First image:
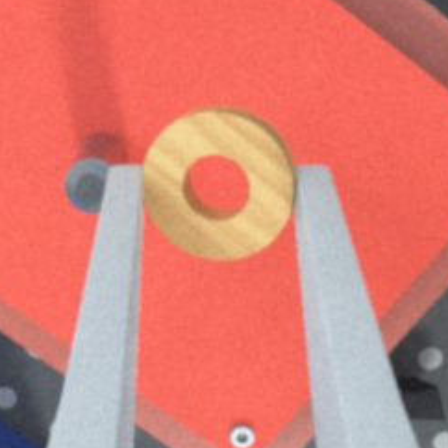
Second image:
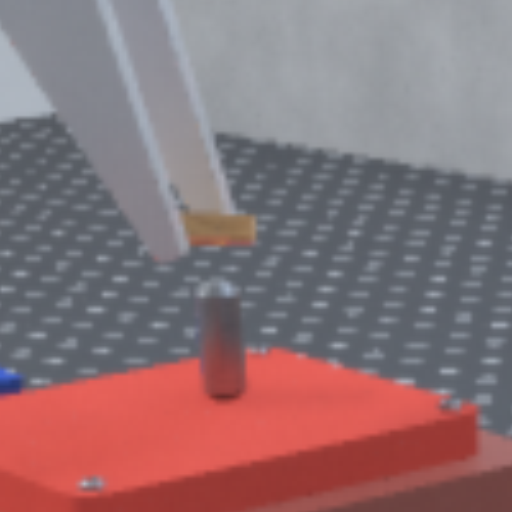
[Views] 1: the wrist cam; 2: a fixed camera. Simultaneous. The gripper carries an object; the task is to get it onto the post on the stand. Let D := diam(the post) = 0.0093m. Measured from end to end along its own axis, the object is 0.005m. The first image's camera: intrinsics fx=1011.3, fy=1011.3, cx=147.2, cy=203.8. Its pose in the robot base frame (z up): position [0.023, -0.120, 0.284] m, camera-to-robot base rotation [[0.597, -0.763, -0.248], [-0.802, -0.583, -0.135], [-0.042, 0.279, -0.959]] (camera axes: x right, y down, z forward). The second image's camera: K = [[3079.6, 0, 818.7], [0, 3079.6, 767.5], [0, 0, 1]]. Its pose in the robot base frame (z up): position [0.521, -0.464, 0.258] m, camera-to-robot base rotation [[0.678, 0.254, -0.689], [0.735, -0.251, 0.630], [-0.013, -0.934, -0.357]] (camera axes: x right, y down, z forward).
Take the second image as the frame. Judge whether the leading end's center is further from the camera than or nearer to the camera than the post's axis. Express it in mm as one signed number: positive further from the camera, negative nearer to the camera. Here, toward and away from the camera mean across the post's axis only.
-21.1

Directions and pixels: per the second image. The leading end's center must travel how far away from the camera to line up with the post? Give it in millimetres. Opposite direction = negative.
+21.1

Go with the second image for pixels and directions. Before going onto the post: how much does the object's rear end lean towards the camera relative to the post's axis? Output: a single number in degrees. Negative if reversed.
-14

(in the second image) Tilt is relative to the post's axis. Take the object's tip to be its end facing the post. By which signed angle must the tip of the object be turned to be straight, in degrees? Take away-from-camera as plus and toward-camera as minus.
+14°

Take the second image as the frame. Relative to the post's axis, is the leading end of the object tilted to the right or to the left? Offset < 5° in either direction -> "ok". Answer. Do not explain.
ok

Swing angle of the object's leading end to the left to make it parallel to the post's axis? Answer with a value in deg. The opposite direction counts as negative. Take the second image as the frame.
-3

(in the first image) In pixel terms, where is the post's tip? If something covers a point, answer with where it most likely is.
(91, 189)

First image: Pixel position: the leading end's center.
(223, 178)

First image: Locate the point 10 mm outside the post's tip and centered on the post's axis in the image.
(85, 207)

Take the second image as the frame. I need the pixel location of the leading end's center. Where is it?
(198, 241)

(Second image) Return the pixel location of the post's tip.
(216, 282)

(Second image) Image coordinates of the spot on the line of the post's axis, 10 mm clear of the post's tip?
(212, 233)

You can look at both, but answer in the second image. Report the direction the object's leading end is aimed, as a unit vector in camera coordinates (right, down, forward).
[0.01, 0.99, 0.12]

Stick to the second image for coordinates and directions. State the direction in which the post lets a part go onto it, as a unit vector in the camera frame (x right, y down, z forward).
[0.01, 0.93, 0.36]

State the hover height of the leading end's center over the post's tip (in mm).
12.5

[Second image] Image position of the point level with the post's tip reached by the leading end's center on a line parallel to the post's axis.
(204, 304)

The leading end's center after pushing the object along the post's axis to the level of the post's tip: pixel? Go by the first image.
(220, 158)

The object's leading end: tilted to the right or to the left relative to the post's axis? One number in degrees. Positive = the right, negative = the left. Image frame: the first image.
+14

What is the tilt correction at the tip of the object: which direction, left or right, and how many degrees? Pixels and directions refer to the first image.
Left, 14°
